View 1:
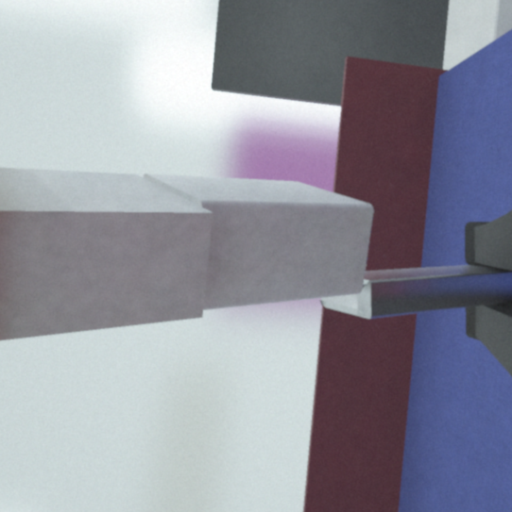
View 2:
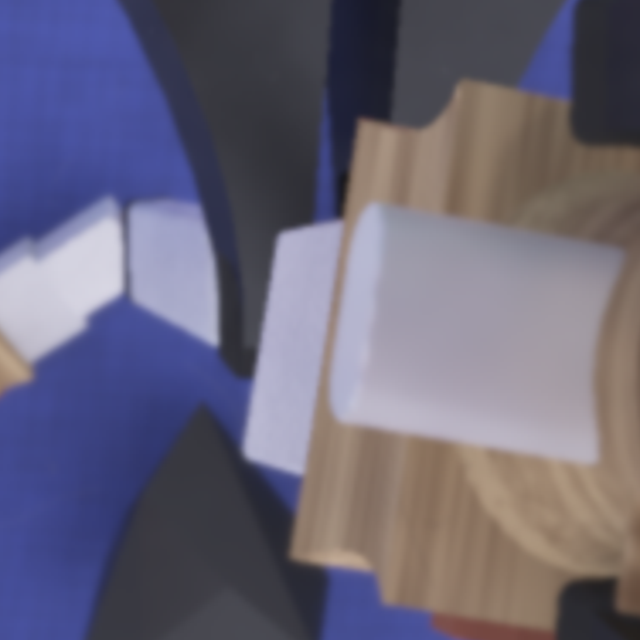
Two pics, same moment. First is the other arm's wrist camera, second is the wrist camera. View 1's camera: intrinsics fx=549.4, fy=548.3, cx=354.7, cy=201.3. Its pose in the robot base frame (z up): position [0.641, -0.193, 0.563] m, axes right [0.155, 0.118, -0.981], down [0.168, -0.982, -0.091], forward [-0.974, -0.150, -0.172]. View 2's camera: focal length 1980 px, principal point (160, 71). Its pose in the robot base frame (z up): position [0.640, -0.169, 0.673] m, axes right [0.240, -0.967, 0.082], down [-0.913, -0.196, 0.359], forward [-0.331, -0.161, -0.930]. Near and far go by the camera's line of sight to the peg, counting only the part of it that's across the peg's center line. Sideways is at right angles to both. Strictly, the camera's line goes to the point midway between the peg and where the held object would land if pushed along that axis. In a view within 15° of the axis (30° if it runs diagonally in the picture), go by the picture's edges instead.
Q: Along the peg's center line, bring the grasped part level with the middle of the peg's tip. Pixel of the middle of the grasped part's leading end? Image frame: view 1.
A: (339, 232)
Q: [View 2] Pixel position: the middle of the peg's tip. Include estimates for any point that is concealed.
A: (422, 349)
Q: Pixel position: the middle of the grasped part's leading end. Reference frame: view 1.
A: (326, 233)
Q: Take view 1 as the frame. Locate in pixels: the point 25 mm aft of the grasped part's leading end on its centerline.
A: (90, 237)
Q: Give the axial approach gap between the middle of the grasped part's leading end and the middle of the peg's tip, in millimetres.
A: 1.7 mm
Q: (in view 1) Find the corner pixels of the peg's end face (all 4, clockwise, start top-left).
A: (318, 277), (360, 284), (360, 315), (318, 304)
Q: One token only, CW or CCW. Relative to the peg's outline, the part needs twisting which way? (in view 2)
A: CCW
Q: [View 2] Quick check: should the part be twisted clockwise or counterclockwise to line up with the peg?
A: counterclockwise
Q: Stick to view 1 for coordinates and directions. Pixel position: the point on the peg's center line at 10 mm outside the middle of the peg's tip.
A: (257, 302)
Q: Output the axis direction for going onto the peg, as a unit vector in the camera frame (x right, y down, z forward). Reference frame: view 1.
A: [0.84, 0.02, 0.54]
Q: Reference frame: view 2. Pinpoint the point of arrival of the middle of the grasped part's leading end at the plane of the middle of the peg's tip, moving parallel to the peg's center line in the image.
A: (322, 352)
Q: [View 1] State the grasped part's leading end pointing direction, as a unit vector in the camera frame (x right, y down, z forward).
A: [0.78, 0.02, 0.62]
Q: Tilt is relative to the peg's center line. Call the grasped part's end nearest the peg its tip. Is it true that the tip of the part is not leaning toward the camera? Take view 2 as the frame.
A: Yes
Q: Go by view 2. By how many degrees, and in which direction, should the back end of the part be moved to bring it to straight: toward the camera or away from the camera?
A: 2°, away from the camera
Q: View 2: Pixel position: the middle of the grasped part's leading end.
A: (328, 354)
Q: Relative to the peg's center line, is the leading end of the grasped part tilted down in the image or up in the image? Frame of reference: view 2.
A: Down
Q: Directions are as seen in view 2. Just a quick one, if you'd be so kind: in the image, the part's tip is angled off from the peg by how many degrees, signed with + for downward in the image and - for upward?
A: +5°
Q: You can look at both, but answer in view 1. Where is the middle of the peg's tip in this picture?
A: (338, 295)
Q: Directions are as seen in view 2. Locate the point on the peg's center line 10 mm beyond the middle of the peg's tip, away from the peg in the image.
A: (468, 366)
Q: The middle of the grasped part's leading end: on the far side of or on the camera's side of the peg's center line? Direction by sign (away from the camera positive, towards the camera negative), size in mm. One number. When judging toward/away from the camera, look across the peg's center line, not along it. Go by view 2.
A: -6.7
